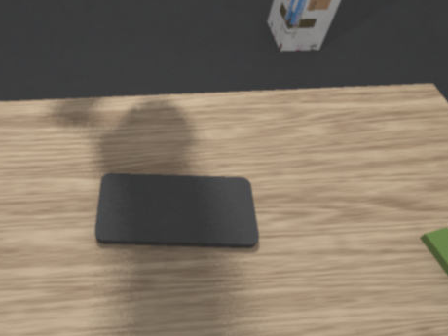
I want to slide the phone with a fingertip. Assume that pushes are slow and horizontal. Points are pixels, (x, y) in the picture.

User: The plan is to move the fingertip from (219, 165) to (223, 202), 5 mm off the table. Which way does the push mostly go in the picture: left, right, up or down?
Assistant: down

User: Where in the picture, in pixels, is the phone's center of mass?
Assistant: (176, 208)

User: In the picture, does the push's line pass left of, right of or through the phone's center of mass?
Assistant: Right of it

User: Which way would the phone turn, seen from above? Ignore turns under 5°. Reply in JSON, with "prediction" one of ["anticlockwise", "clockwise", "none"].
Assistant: {"prediction": "clockwise"}
